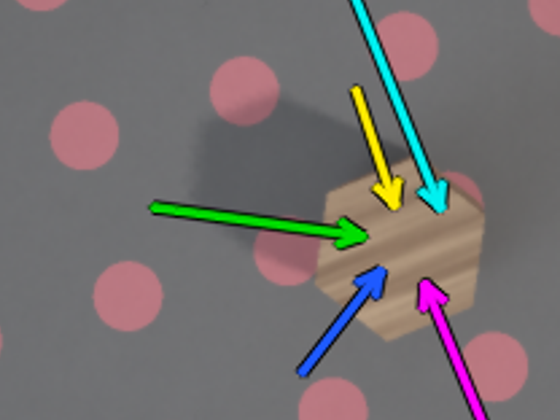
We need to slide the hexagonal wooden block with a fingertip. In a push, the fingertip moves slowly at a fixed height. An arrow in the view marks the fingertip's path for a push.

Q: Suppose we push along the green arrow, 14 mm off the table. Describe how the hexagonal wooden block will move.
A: It slides along with almost no turn.
